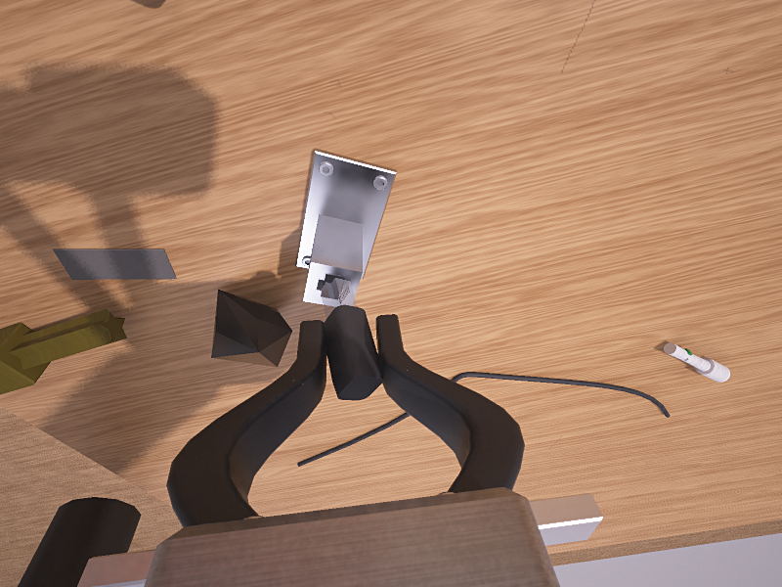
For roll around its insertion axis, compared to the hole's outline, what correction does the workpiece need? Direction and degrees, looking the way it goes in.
Counterclockwise 16°
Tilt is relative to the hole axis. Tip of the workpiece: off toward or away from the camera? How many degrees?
Toward, 6°
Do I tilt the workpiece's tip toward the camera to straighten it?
No.
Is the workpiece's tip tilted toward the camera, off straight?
Yes.
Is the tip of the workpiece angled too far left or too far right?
Too far left
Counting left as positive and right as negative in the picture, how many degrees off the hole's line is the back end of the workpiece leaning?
-14°
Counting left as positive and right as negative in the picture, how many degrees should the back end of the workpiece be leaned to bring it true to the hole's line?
14°
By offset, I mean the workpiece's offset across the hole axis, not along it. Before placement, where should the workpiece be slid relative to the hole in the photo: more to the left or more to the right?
It should be slid more to the left.
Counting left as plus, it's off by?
-1.4 mm
